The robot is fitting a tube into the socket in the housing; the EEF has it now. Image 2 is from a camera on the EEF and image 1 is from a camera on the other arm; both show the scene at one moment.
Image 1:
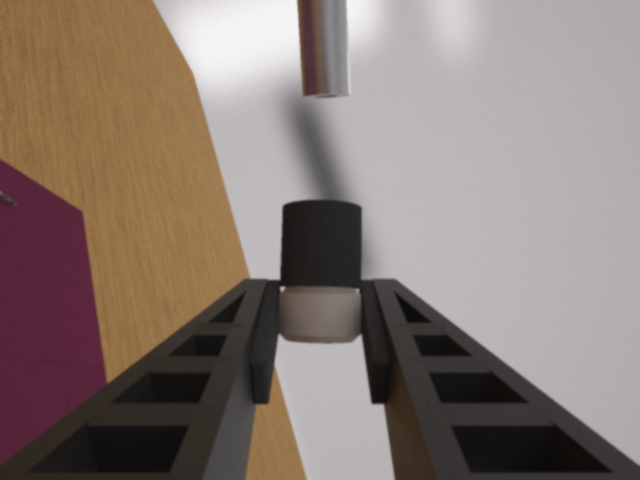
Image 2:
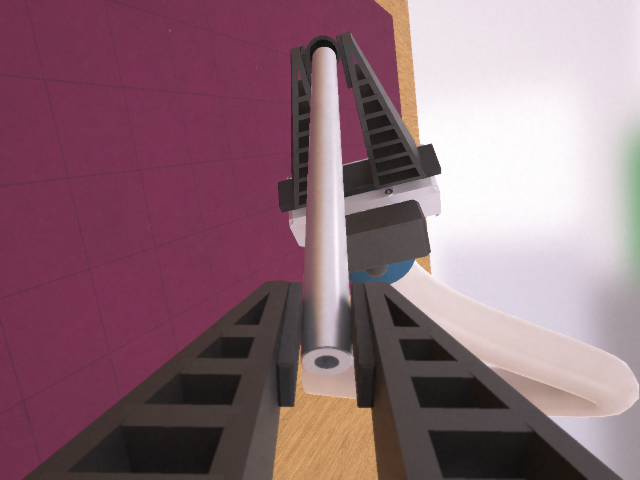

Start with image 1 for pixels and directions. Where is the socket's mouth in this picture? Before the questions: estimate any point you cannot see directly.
(322, 208)
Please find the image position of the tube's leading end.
(326, 96)
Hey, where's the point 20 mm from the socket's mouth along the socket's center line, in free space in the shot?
(324, 105)
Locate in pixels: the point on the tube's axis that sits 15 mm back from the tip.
(322, 9)
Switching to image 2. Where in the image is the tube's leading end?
(324, 58)
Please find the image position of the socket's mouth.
(322, 54)
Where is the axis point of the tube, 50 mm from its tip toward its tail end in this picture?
(324, 125)
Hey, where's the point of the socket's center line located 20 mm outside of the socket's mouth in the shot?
(322, 54)
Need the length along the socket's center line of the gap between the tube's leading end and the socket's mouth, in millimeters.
21 mm
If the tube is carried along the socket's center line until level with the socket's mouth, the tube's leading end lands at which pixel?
(324, 58)
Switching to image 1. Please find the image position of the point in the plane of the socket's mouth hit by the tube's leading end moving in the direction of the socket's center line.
(324, 206)
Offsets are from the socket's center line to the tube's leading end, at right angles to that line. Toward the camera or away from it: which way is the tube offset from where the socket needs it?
Toward
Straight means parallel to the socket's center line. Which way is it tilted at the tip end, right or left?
right
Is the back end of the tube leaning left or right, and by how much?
Left, 5°
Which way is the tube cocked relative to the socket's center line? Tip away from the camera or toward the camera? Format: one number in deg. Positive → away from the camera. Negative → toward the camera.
+20
